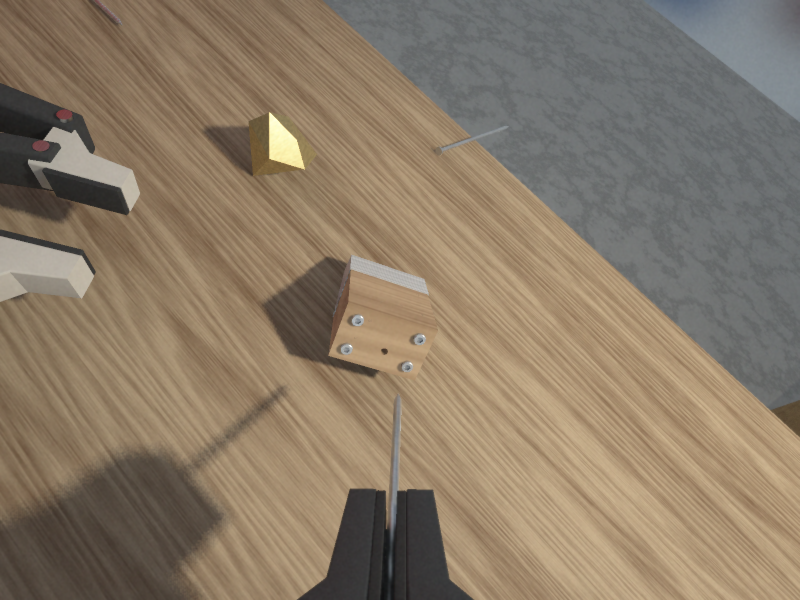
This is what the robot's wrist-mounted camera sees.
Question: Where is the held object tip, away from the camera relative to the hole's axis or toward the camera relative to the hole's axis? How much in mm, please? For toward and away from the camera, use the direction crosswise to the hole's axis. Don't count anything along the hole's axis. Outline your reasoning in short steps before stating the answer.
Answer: Leading end at [398, 393], hole at [384, 351]
Gap along the axis ≈ 28.8 mm
Pushed straight in, it lands at [393, 348]
Its miss has a component of 2.5 px toward the camera
Scale that way ≈ 2.24 px/mm
Offset = 2.5 / 2.24 = 1.1 mm
Answer: 1.1 mm toward
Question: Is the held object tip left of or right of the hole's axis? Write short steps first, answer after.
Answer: Leading end at [398, 393], hole at [384, 351]
Gap along the axis ≈ 28.8 mm
Pushed straight in, it lands at [393, 348]
Its miss has a component of 9.5 px right
Scale that way ≈ 2.6 px/mm
Offset = 9.5 / 2.6 = 3.7 mm
Answer: right
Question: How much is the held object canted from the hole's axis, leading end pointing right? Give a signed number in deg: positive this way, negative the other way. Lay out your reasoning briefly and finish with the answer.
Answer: Leading end at [398, 393]
50 mm back along its center line: [392, 523]
If it were straight, that would be at [411, 523]
The difference has a component of 19.1 px left
At about 4.31 px/mm, that's 19.1 / 4.31 = 4.4 mm
Its tail end leans asin(4.4 / 50) = 5° that way, so its leading end points right
Answer: +5
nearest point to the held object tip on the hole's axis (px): [387, 397]
